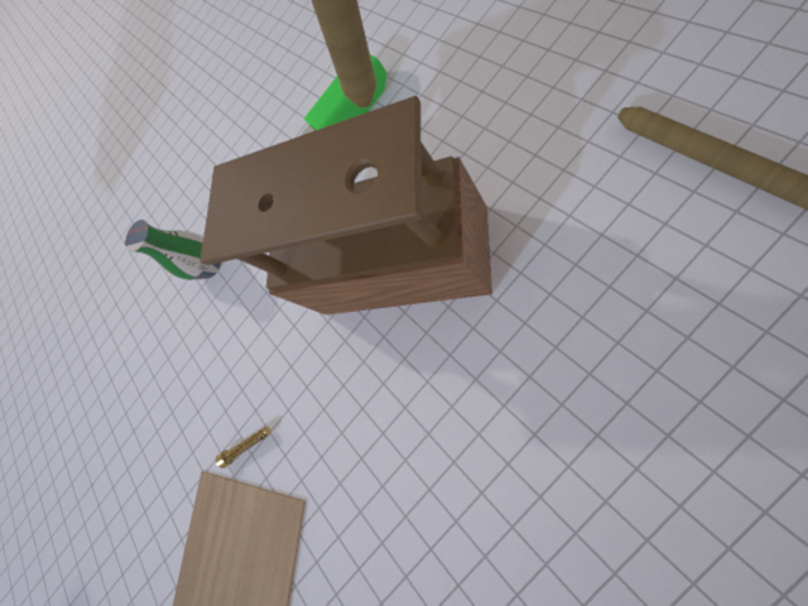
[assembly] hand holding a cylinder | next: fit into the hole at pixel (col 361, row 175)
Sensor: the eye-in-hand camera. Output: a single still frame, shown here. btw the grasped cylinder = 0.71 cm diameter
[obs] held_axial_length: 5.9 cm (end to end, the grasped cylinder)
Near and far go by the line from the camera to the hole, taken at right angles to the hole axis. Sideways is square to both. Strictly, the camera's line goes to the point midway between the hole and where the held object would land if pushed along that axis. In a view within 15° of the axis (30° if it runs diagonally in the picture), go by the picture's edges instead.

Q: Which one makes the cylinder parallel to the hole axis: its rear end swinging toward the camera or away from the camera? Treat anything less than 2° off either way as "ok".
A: away
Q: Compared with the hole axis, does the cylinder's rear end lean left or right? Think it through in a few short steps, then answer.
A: Tip at (363, 101)
10 mm back along its center line: (352, 62)
If it were straight, that would be at (336, 65)
The difference has a component of 14.0 px right
At about 5.53 px/mm, that's 14.0 / 5.53 = 2.5 mm
Its rear end leans asin(2.5 / 10) = 14° that way, so its tip points left
=> right
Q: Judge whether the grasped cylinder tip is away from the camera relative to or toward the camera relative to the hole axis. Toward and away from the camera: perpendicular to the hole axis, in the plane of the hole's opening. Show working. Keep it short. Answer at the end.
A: Tip at (363, 101), hole at (361, 175)
Gap along the axis ≈ 9.9 mm
Pushed straight in, it lands at (385, 130)
Its miss has a component of 15.7 px away from the camera
Scale that way ≈ 3.2 px/mm
Offset = 15.7 / 3.2 = 4.9 mm
=> away
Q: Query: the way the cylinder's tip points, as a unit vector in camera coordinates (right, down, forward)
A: [0.12, 0.26, 0.96]
